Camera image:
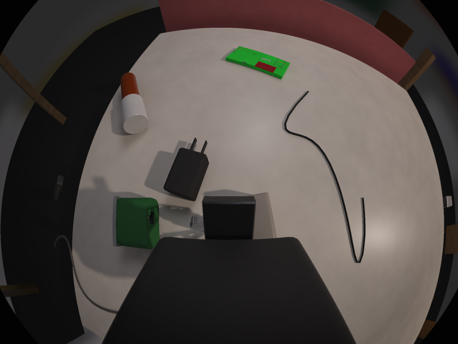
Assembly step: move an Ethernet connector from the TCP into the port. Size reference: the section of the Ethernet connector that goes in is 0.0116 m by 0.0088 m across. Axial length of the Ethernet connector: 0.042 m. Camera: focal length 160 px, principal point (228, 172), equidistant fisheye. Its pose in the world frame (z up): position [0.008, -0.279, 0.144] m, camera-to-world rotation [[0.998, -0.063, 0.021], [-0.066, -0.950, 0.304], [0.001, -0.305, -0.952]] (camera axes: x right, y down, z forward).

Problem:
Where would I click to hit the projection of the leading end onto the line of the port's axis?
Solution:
(192, 218)

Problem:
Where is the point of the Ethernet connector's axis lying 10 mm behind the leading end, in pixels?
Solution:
(202, 224)

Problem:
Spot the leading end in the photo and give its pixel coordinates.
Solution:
(191, 221)

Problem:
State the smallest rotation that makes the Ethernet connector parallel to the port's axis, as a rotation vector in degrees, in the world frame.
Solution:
[0, 1, 15]

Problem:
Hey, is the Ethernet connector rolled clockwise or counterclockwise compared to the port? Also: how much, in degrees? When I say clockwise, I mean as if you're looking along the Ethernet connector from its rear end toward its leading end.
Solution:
Unclear from this view: probably between 23° counterclockwise and 60° counterclockwise. A closer look or another angle would help.

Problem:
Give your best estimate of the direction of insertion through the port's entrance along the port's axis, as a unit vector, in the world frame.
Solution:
[-1.00, 0.00, 0.00]

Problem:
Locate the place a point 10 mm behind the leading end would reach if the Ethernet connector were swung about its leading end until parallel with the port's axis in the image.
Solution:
(203, 221)

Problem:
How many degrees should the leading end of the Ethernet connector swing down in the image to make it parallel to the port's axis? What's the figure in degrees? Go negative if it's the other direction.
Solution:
+15

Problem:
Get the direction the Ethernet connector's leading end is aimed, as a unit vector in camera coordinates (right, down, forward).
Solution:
[-0.98, -0.19, 0.07]

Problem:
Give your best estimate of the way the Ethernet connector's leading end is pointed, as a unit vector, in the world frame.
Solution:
[-0.96, 0.26, -0.01]

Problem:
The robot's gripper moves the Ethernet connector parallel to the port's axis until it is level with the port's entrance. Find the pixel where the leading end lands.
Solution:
(151, 221)

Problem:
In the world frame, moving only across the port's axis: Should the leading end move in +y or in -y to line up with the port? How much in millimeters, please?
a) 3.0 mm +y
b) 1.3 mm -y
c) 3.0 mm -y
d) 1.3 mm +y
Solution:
a

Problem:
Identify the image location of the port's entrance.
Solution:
(152, 218)
